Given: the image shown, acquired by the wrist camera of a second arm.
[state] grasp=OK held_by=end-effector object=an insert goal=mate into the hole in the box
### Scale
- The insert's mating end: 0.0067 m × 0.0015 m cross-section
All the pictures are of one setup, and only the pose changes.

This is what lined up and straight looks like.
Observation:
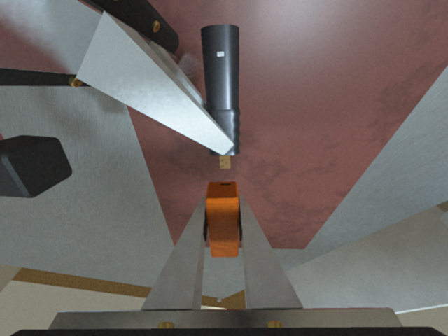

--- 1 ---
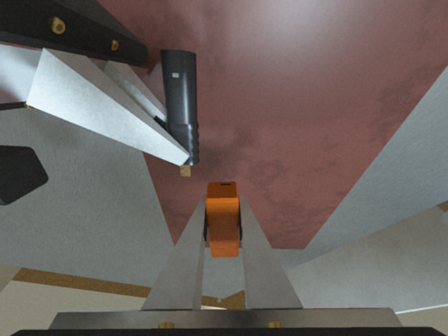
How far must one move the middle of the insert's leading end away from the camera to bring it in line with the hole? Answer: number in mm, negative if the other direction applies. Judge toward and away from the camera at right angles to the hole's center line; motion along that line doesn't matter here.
-7.7

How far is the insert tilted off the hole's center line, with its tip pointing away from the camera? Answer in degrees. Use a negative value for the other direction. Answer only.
+1

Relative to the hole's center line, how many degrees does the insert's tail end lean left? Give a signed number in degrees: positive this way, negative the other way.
-5
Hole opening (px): [225, 184]
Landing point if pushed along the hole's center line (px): [186, 182]

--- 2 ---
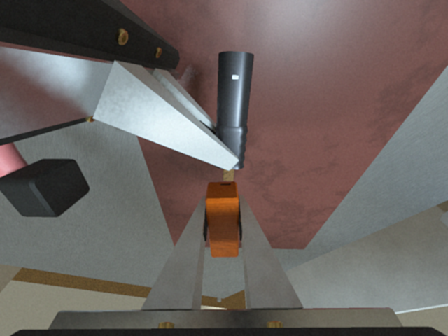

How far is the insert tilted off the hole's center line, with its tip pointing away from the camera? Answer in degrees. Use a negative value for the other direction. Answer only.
-2

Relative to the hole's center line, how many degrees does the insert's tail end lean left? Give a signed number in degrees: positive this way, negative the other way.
-5
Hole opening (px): [225, 184]
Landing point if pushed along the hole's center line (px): [228, 184]

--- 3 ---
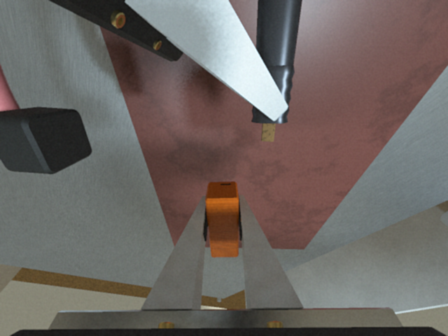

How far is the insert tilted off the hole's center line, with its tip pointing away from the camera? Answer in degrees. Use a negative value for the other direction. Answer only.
+1

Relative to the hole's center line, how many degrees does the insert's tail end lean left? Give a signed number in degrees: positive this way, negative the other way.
0
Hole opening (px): [225, 184]
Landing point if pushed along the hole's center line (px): [263, 185]

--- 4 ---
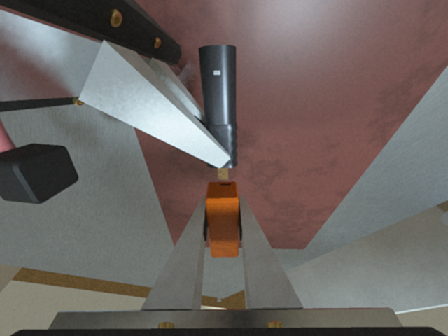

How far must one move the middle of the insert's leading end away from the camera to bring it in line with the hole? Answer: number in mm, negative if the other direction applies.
+1.4

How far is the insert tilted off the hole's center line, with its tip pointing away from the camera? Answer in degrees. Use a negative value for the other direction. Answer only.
0

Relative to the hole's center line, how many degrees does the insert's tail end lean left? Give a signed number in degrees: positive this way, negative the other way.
0
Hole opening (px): [225, 184]
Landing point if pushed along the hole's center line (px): [223, 185]

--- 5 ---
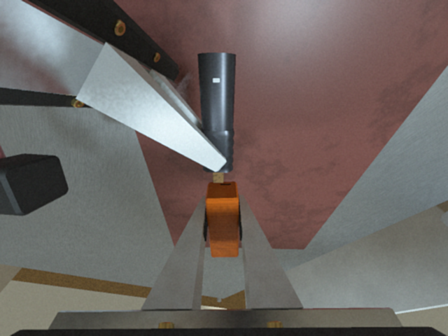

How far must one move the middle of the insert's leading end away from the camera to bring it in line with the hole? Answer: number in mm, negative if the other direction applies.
+0.6

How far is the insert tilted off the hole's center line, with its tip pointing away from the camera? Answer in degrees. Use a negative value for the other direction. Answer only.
+3

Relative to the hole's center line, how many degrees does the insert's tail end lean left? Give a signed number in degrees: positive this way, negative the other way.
-2
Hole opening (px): [225, 184]
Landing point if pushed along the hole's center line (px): [218, 185]
